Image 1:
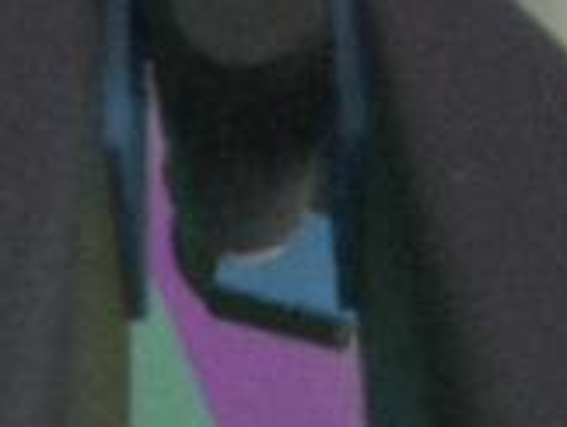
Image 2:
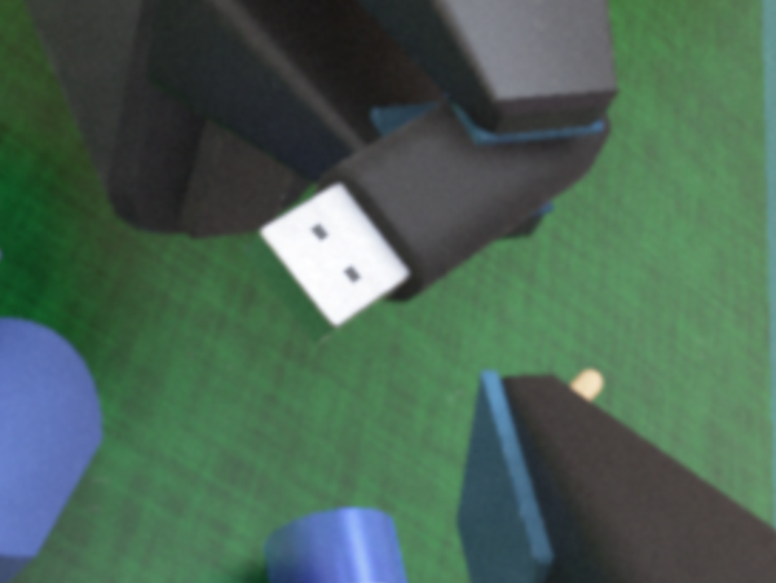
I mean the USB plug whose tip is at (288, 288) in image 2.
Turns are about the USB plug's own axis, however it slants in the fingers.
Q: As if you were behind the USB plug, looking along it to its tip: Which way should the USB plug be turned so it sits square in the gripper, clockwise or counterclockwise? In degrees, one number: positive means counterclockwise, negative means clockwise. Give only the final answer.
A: -15.8
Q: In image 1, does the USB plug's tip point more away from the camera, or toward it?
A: away
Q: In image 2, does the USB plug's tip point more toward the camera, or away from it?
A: toward
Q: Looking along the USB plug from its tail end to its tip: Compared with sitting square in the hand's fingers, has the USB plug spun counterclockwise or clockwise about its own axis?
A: counterclockwise
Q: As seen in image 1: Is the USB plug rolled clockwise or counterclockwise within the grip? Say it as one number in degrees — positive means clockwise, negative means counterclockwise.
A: -15.8
